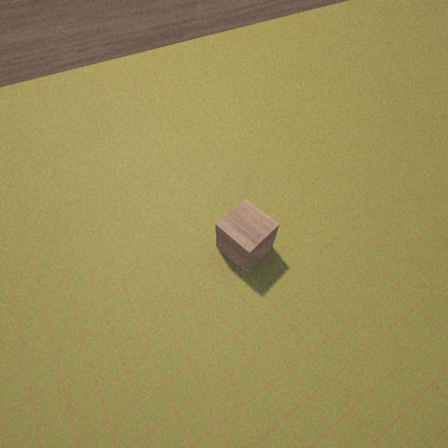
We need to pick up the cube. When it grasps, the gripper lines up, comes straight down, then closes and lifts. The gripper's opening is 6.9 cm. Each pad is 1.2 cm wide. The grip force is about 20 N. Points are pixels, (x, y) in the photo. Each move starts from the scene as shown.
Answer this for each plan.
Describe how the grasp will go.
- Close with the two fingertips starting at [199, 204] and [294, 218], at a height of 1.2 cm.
It slips out as the fingers close.
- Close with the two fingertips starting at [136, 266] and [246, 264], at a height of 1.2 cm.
A finger hits the cube on the way in.
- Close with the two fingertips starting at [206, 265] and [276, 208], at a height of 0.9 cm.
It's held firmly, and lifts cleanly.
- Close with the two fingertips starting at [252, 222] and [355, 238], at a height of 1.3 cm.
A finger hits the cube on the way in.
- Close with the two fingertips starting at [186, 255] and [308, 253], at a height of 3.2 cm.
The fingers miss it, and close on air.
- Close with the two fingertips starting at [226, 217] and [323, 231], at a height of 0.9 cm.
It slips out as the fingers close.
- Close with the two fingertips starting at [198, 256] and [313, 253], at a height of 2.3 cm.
It slips out as the fingers close.
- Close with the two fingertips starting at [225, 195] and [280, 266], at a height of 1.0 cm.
It's held firmly, and lifts cleanly.
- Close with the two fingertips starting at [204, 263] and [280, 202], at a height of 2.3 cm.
It's held firmly, and lifts cleanly.
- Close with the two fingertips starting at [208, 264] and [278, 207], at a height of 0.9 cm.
It's held firmly, and lifts cleanly.
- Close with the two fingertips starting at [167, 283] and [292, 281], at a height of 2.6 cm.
The fingers miss it, and close on air.
